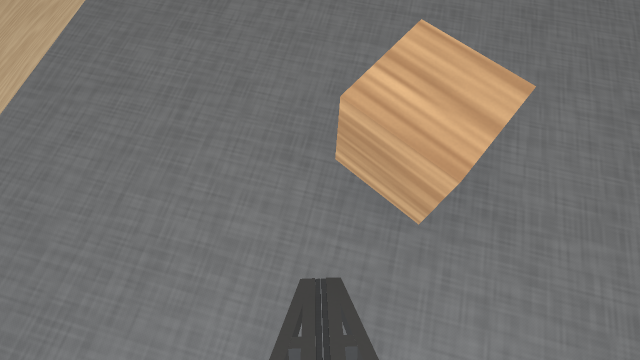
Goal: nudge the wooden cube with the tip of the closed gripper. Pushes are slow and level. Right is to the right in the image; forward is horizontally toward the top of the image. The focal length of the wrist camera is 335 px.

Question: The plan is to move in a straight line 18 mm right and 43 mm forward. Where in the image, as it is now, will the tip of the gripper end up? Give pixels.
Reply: [371, 156]

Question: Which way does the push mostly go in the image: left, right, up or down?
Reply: up

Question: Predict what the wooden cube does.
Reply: It slides, and turns clockwise by about 10° (seen from above).
